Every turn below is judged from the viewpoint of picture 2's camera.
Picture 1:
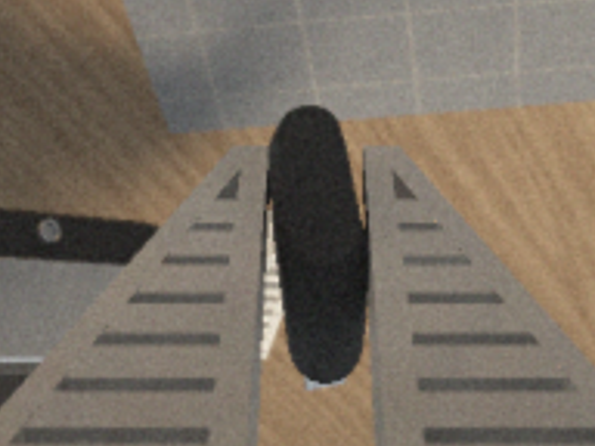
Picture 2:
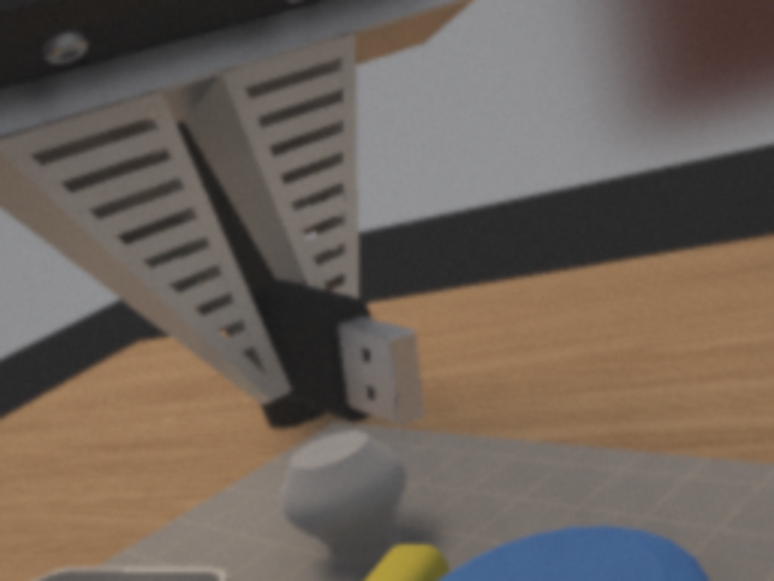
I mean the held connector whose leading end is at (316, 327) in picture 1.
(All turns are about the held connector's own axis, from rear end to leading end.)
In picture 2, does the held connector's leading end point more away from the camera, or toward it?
Toward
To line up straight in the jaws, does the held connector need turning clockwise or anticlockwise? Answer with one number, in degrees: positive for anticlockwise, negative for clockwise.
10
